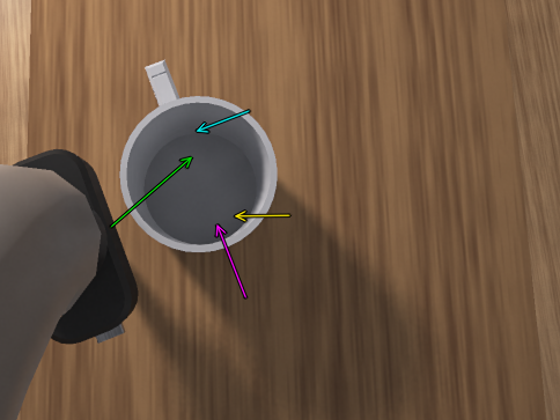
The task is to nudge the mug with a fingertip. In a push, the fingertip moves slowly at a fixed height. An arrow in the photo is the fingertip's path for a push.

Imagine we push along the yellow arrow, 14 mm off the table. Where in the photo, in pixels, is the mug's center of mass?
[196, 173]

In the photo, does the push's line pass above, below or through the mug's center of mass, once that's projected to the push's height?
Below it

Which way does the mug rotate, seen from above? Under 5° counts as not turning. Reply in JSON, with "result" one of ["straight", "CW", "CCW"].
{"result": "CW"}
